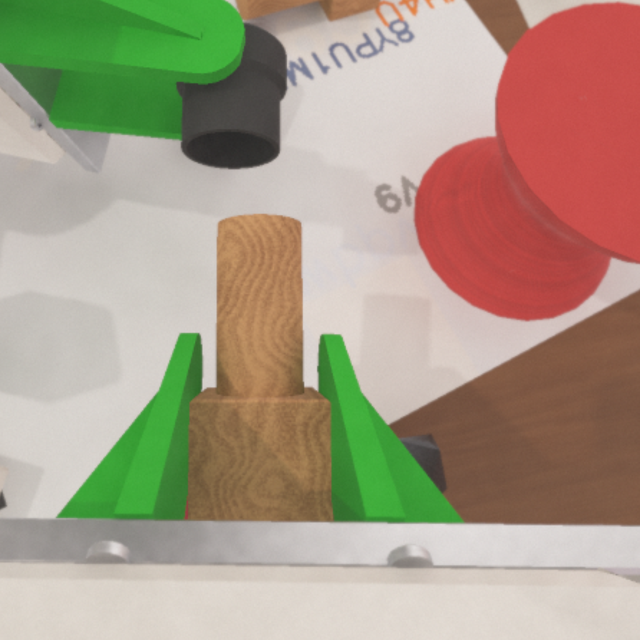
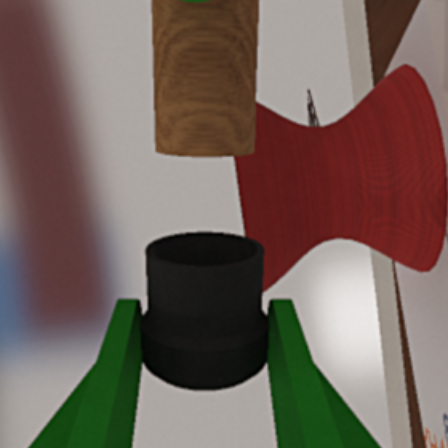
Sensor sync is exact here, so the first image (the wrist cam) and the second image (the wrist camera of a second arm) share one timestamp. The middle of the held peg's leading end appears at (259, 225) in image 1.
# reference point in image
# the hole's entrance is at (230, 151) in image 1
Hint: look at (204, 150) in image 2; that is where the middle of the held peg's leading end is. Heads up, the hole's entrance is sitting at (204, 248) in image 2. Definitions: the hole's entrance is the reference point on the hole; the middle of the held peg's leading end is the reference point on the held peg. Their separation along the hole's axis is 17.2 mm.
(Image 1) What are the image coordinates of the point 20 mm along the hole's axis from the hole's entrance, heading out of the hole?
(229, 237)

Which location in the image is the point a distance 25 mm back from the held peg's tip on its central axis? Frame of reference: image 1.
(259, 338)

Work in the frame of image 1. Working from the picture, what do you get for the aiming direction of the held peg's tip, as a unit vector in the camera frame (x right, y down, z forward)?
[0.00, -0.99, 0.12]

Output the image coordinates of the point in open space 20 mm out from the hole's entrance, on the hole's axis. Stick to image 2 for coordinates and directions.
(204, 139)

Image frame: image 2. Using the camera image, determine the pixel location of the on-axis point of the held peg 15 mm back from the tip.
(205, 66)

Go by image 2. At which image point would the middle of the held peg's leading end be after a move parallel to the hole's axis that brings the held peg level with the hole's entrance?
(204, 237)

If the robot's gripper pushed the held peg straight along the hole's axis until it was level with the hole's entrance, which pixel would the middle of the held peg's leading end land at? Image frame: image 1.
(259, 151)

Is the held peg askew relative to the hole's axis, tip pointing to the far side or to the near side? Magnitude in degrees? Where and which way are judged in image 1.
0 deg

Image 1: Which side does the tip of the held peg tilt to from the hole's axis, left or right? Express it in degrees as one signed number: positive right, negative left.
-1

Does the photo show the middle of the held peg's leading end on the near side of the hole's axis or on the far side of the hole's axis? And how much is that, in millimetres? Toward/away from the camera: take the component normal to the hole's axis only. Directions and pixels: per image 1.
0.3 mm to the near side

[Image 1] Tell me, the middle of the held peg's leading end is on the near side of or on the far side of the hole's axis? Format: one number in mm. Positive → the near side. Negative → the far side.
+0.3
